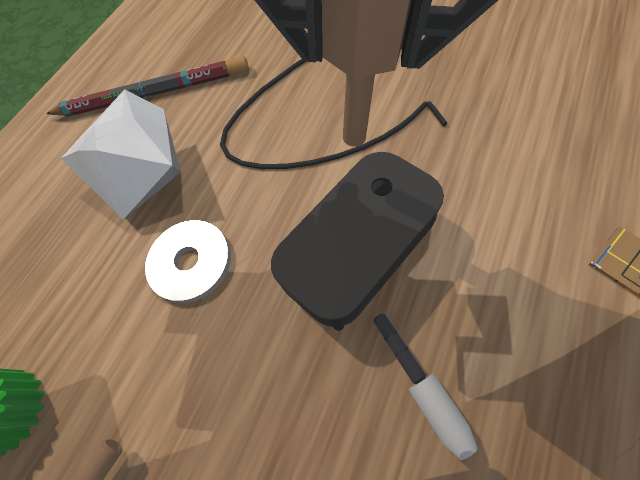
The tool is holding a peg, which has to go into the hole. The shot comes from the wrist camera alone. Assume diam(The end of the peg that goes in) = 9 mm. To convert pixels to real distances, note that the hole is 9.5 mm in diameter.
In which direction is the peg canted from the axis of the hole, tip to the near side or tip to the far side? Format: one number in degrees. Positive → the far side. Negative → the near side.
-0.9
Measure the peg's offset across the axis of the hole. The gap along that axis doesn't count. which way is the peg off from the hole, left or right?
left
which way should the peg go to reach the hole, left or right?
right
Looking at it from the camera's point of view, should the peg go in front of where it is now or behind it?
front
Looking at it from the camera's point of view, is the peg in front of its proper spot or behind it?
behind
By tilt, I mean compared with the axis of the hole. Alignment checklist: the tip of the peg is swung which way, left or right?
left
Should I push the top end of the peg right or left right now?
Left
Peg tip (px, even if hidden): (354, 139)
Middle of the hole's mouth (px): (381, 186)
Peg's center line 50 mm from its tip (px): (367, 9)
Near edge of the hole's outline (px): (381, 195)
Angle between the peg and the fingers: 0.0 degrees
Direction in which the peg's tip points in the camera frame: [0.02, 0.41, 0.91]
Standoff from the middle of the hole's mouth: 22.9 mm
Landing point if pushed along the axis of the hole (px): (355, 173)
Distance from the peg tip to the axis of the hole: 13.7 mm
